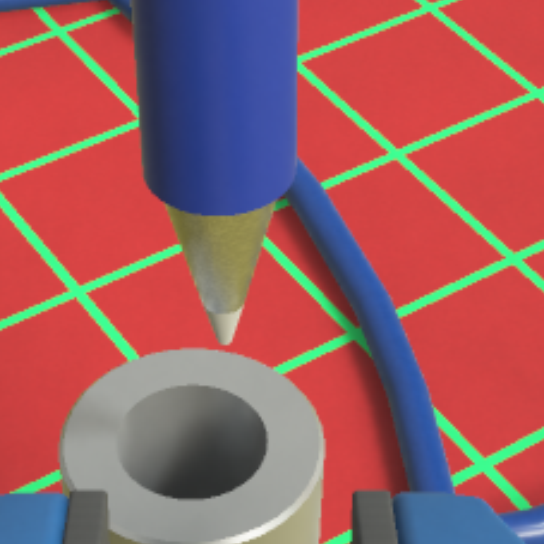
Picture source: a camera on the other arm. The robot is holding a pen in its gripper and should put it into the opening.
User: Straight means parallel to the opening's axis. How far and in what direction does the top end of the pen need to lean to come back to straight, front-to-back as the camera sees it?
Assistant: 2° toward the camera
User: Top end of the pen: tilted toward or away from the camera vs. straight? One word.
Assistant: away
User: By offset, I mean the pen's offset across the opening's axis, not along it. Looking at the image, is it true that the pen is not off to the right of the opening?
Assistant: No
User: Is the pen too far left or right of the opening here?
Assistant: right
